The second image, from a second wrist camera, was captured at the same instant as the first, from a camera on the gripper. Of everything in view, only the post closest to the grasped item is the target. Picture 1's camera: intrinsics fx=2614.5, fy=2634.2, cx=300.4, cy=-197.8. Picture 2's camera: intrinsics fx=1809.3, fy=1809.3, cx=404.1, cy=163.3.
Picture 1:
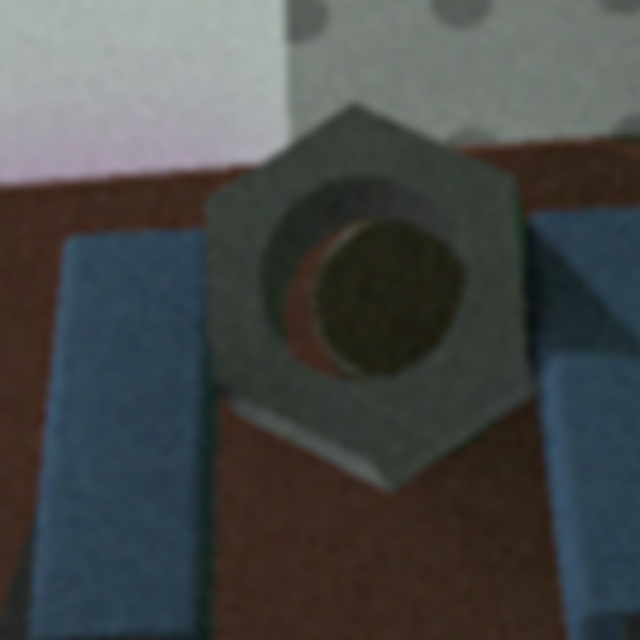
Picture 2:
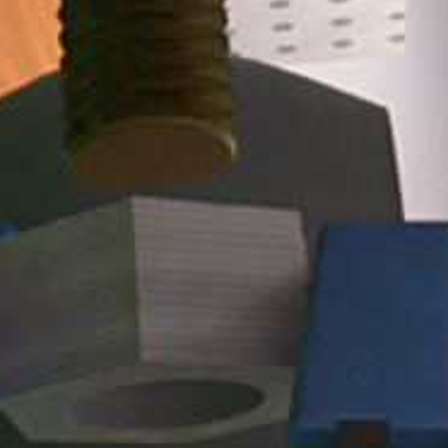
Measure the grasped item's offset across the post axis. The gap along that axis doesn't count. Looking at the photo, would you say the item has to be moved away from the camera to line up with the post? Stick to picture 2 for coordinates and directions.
Yes
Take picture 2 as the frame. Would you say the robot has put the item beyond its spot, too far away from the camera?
No
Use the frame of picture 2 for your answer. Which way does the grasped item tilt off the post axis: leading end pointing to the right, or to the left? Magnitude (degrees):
0°
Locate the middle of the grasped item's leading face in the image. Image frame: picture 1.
(381, 315)
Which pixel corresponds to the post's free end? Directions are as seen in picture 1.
(395, 298)
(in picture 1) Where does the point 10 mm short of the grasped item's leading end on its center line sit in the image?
(362, 277)
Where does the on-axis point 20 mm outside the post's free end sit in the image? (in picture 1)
(357, 220)
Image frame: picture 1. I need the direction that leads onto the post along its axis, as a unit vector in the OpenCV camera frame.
[0.14, 0.40, 0.90]
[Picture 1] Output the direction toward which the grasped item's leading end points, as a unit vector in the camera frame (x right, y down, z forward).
[0.14, 0.40, 0.90]
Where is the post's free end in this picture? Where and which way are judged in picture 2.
(152, 159)
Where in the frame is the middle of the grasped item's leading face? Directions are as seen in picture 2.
(156, 252)
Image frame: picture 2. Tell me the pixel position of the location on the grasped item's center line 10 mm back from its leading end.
(165, 402)
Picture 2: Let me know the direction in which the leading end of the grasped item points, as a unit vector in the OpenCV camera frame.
[-0.11, -0.93, 0.35]
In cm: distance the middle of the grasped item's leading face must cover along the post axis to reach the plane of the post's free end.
0.76 cm
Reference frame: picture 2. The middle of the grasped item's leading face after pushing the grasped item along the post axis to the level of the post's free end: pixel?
(149, 143)
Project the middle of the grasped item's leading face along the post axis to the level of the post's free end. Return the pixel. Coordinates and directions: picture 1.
(394, 341)
